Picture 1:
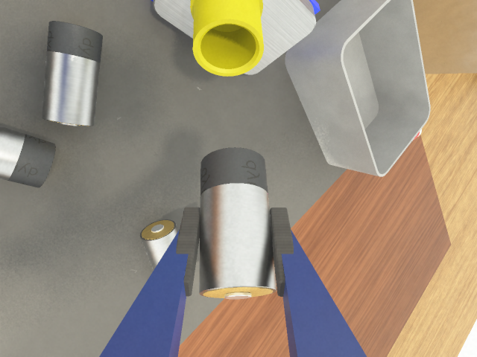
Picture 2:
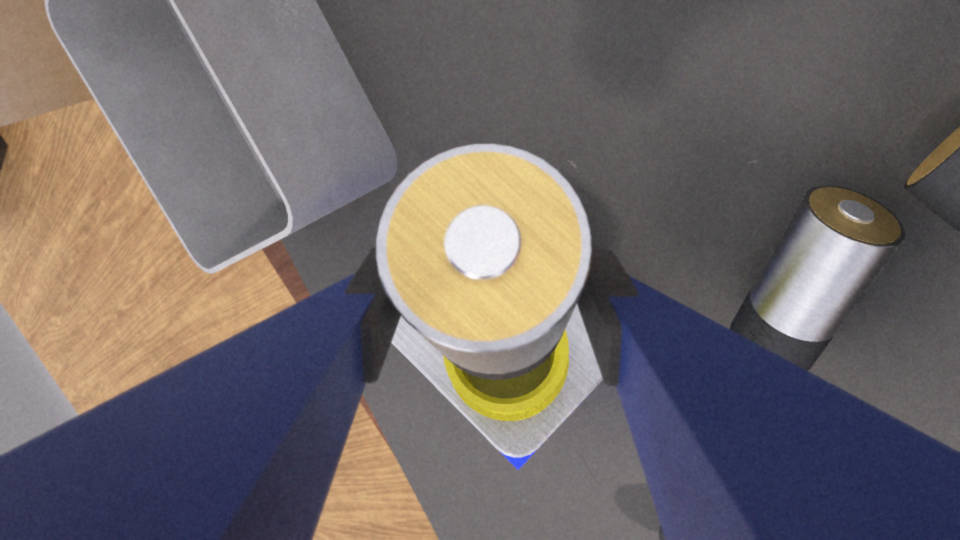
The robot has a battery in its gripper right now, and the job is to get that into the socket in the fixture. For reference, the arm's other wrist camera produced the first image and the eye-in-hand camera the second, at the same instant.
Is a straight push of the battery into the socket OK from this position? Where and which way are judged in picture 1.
Yes. It's lined up and straight, so slide it straight in.
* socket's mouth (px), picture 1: [228, 50]
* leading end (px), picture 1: [233, 164]
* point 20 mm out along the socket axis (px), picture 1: [229, 81]
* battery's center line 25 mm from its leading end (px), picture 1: [235, 222]
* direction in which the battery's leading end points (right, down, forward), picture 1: [-0.04, -0.89, 0.45]
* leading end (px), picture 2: [497, 310]
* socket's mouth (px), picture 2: [505, 348]
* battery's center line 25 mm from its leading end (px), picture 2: [491, 284]
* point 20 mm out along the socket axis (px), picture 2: [503, 339]
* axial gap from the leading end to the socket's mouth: 64 mm
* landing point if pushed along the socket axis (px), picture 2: [505, 347]
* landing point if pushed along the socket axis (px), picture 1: [228, 50]
